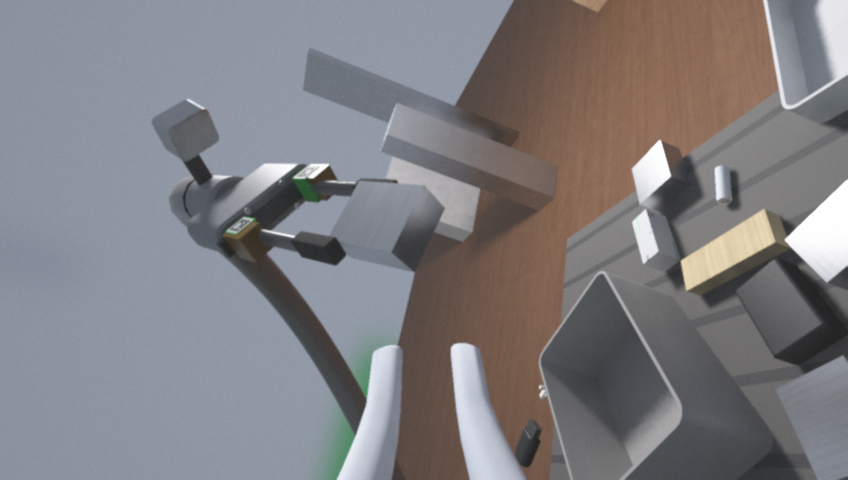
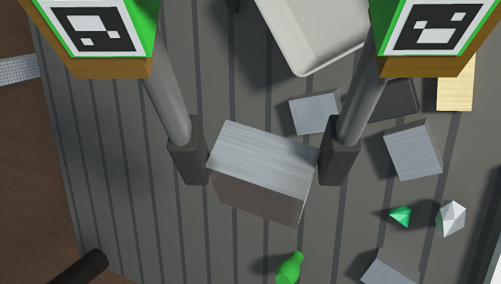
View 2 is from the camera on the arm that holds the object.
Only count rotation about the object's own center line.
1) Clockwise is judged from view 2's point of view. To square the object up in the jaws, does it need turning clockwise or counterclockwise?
counterclockwise

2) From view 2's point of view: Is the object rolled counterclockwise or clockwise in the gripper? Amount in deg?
clockwise, 20°

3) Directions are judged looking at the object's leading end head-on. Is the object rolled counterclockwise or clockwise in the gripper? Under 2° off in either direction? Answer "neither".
counterclockwise

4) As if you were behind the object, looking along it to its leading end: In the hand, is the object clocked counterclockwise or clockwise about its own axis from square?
clockwise
